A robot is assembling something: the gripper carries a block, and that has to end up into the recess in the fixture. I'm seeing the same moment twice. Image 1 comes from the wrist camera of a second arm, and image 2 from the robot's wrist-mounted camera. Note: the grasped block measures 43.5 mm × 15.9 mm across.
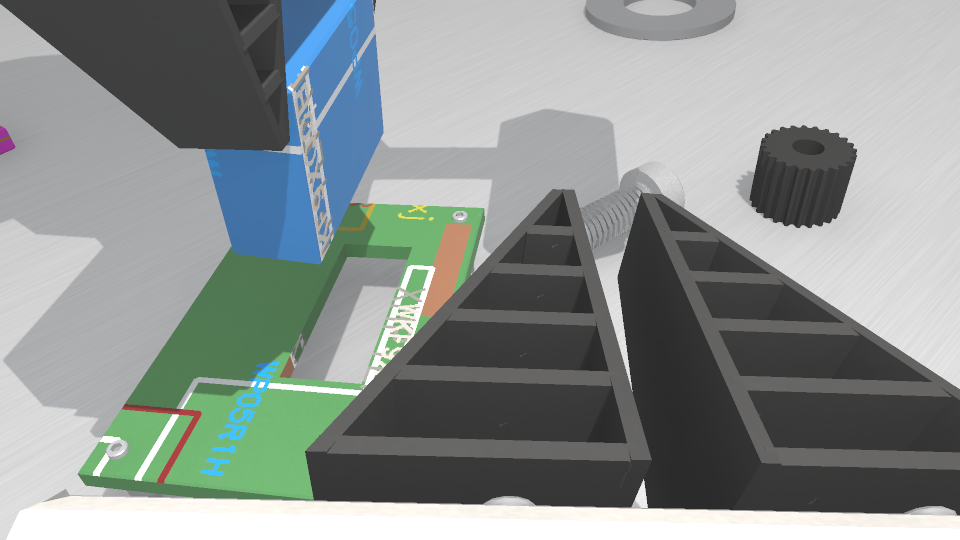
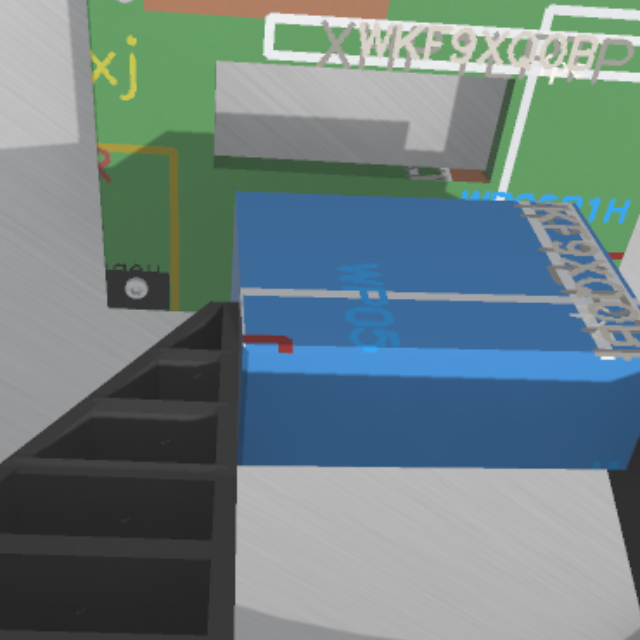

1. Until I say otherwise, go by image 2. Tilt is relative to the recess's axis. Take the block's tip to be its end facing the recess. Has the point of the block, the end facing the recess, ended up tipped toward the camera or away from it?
Away from it
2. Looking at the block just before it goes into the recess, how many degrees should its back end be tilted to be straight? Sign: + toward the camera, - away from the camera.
-4.3°
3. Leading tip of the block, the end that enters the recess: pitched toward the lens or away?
Away
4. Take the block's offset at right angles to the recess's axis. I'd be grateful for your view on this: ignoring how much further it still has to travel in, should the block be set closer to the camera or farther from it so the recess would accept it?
closer
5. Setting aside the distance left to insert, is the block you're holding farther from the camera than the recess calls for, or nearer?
Farther
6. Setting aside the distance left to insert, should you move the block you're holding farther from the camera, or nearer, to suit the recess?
Nearer
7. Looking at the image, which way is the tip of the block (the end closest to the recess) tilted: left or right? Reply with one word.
left
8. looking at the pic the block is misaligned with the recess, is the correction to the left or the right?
to the left
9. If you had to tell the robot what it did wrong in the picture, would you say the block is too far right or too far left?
I'd say it's too far right.
